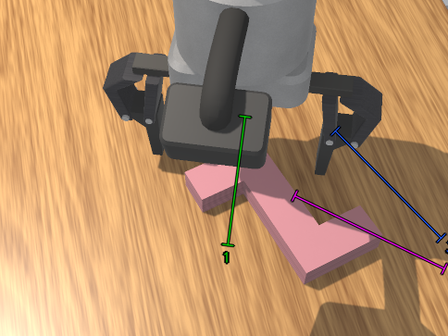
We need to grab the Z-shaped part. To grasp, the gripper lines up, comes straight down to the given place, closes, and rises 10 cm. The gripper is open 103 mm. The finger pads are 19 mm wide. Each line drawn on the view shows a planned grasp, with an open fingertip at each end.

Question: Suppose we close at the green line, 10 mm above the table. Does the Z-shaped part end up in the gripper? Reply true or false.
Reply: true
